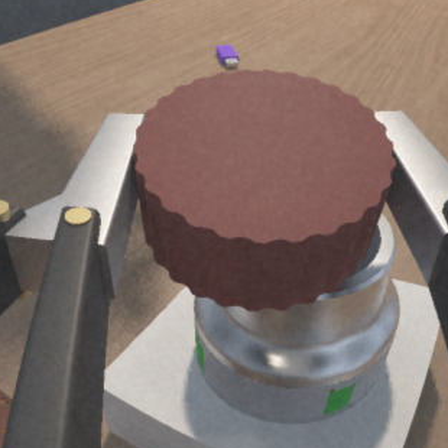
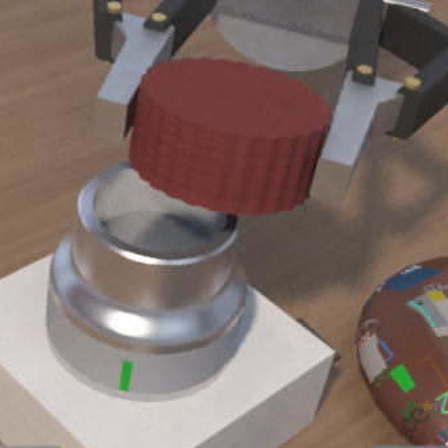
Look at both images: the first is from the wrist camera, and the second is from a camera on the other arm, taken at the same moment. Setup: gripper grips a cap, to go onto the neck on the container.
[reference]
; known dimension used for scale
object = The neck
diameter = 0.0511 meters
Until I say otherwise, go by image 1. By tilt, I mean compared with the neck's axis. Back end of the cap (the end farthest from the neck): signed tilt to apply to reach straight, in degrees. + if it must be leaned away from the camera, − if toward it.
10°

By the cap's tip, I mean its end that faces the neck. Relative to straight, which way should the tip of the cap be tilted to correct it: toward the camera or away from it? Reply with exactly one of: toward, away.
toward

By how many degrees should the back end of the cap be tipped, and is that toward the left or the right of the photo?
2°, toward the left.

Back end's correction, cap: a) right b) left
b

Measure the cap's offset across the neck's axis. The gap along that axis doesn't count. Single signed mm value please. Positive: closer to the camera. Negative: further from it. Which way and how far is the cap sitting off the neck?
11.2

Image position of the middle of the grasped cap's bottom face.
(258, 213)

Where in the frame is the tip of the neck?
(307, 231)

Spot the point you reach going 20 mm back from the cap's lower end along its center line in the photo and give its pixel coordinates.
(264, 154)

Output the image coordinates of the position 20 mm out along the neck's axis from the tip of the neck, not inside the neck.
(314, 173)

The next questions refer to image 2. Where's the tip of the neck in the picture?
(159, 207)

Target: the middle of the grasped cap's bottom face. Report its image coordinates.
(220, 168)

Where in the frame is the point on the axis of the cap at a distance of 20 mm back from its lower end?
(233, 108)

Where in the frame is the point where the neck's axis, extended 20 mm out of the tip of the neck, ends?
(168, 155)

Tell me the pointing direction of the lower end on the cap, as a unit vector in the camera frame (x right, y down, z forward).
[-0.15, 0.85, 0.51]

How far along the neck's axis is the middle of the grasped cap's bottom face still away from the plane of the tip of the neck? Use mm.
14.2 mm

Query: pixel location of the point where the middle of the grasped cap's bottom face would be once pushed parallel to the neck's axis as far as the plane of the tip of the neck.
(213, 204)

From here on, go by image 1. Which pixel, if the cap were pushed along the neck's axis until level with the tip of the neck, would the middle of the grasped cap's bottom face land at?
(256, 254)

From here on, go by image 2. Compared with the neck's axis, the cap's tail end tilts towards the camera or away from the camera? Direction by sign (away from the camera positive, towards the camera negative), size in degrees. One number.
11

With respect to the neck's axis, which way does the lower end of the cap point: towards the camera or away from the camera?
towards

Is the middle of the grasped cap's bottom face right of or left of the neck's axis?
right

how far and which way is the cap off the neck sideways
16.3 mm right
